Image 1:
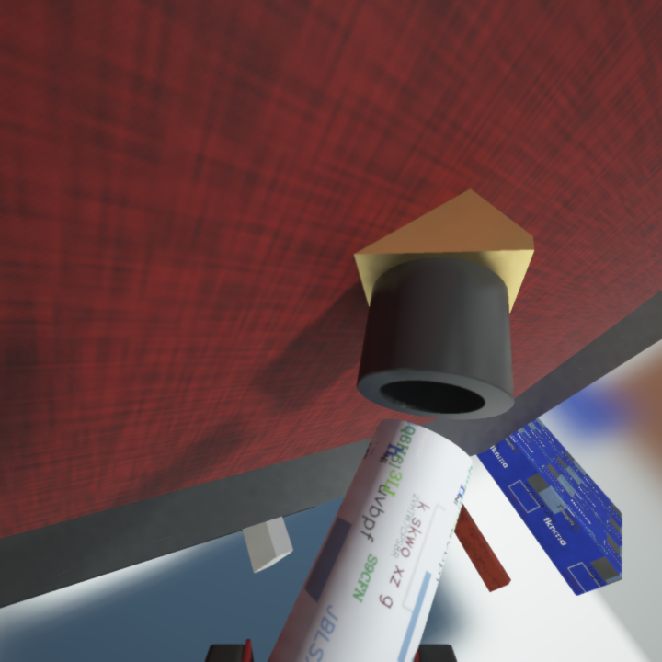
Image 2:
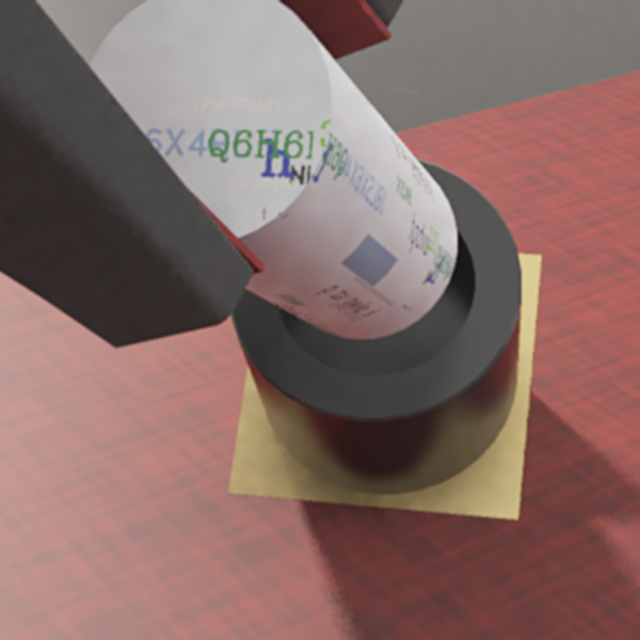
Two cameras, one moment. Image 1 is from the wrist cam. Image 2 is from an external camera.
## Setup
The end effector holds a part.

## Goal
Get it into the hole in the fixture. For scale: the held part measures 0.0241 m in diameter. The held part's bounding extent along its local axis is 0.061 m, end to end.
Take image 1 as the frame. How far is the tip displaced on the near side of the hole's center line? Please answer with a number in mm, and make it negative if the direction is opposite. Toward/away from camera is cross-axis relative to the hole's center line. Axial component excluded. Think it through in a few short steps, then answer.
Image 1: tip at (423, 445), hole at (429, 398)
Image 2: tip at (364, 245), hole at (374, 282)
Let g be the gap along the axis, d the offset away from image 1's camera, and s the offset to the right in image 1
s ≈ -0.8 mm
In image 1 it looks 11.6 mm out along the axis: 0.95 g + 0.3 d = 11.6
In image 2 it looks -0.6 mm across the axis (right is positive): 0.96 d + 0.28 s = -0.6
Solving: g = 12.3 mm, d = -0.4 mm
So: 0.4
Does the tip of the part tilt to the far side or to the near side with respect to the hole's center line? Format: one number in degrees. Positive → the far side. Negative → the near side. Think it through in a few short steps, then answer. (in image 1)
If it were straight, the part would be seen about 80° from end-on
It's seen about 73° from end-on
Its back end leans 80 - 73 = 7° to the near side, so its tip points to the far side
So: 7
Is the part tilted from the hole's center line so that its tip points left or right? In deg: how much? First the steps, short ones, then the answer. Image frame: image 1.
Tip at (423, 445)
30 mm back along its center line: (373, 574)
If it were straight, that would be at (413, 590)
The difference has a component of 41.4 px left
At about 4.95 px/mm, that's 41.4 / 4.95 = 8.4 mm
Its back end leans asin(8.4 / 30) = 16° that way, so its tip points right
So: right, 16 degrees
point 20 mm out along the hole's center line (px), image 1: (424, 478)
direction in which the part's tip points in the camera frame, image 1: [0.48, -0.75, 0.45]
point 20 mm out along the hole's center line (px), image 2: (364, 212)
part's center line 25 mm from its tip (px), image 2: (310, 201)
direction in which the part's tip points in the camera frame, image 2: [0.20, 0.08, 0.98]
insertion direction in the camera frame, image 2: [0.04, 0.35, 0.94]
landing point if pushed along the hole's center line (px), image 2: (370, 287)
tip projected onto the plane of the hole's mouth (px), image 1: (426, 397)
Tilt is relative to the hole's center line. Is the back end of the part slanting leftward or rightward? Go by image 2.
It slants leftward.
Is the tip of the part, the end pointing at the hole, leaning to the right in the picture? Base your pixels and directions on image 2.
Yes
